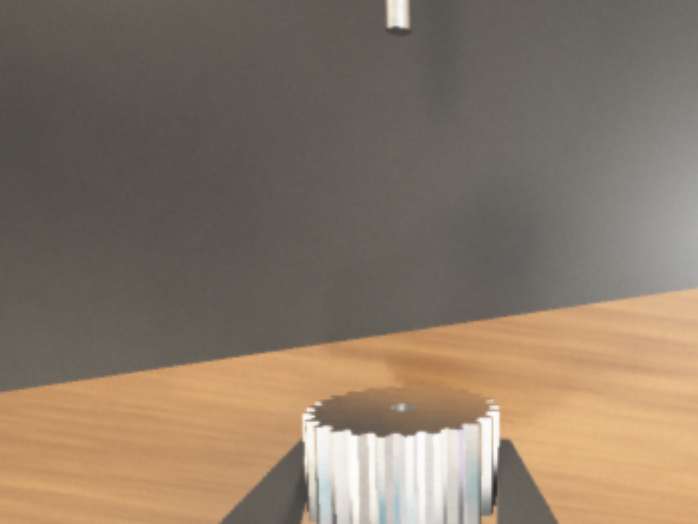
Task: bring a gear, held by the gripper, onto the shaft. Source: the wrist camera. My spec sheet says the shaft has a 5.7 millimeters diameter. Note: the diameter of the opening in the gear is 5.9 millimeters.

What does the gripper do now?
It's lined up and straight, so push it straight on.
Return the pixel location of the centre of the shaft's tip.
(398, 31)
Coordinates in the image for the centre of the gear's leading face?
(403, 407)
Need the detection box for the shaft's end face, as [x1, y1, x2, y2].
[385, 26, 412, 35]
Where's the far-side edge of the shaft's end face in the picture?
(398, 35)
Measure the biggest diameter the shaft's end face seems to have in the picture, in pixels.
27
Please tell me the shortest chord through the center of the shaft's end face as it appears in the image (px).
9
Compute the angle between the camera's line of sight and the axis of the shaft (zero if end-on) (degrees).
72
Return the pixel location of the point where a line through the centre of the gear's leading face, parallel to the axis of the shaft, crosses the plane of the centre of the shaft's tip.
(398, 31)
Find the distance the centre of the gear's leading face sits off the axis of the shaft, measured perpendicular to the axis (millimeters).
0
